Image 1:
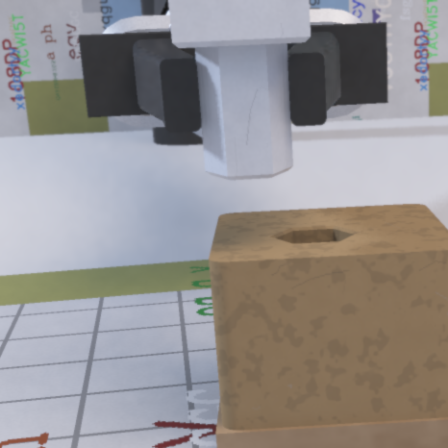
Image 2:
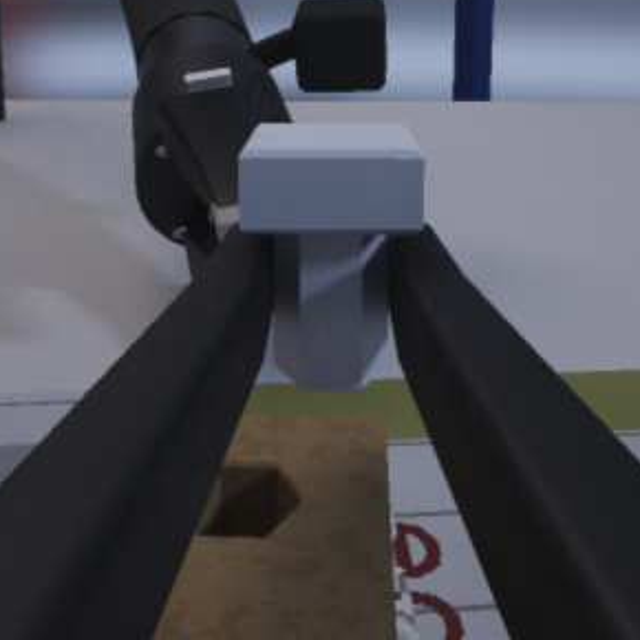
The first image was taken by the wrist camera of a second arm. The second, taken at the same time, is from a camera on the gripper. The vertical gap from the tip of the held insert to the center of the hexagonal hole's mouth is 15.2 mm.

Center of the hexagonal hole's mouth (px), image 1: (314, 234)
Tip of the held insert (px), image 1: (249, 172)
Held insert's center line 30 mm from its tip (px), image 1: (239, 14)
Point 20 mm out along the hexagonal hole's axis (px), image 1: (310, 139)
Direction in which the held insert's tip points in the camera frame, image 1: [0.04, 0.93, 0.36]
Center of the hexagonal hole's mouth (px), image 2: (240, 496)
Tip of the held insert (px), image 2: (330, 369)
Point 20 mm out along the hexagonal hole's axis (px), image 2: (237, 369)
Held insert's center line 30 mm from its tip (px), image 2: (331, 179)
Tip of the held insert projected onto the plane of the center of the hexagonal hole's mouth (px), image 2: (330, 459)
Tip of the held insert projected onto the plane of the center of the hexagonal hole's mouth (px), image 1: (254, 247)
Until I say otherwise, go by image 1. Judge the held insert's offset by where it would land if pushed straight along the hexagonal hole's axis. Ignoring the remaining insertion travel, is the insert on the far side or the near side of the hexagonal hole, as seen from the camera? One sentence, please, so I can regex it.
It is on the near side.
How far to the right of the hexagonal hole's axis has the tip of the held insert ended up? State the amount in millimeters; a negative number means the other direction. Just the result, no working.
-12.8
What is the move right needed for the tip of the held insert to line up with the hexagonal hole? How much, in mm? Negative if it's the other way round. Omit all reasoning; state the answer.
12.8
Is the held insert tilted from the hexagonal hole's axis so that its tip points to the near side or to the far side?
Far side
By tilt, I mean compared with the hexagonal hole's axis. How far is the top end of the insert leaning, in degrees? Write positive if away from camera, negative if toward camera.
-2.1°
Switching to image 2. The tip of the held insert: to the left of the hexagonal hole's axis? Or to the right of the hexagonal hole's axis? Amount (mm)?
Right, 13.7 mm
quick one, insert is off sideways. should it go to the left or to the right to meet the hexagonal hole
to the left
